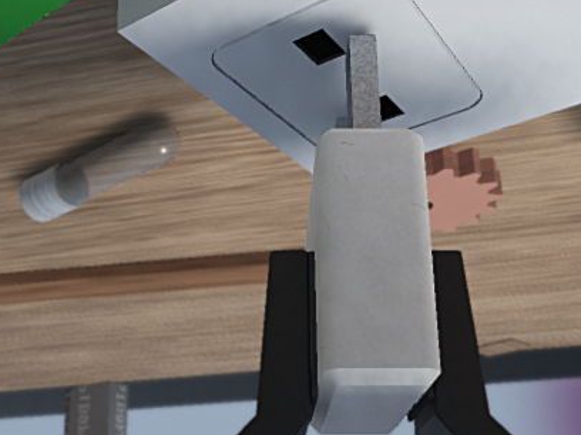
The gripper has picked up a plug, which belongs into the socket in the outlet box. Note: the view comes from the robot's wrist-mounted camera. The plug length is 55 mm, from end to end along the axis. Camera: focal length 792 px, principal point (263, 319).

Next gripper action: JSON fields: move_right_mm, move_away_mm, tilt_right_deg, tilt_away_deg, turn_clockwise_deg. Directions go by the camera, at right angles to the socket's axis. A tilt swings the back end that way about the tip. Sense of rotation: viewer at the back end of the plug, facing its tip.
{"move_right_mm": 0.2, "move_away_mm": 0.2, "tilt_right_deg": 1, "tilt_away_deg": 2, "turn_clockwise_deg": -34}

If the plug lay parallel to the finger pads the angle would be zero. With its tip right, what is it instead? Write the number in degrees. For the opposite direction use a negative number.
0

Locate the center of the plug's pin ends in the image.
(352, 88)

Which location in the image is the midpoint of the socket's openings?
(353, 80)

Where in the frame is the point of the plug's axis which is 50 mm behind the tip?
(365, 378)

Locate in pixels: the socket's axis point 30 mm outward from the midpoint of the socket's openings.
(364, 246)

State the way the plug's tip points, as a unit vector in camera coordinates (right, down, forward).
[0.00, -0.94, 0.33]

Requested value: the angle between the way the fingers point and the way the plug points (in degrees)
0 degrees

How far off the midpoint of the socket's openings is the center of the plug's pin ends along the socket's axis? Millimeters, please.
1.7 mm

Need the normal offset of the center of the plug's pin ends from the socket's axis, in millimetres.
0.3 mm

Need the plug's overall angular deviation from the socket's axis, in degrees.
3 degrees
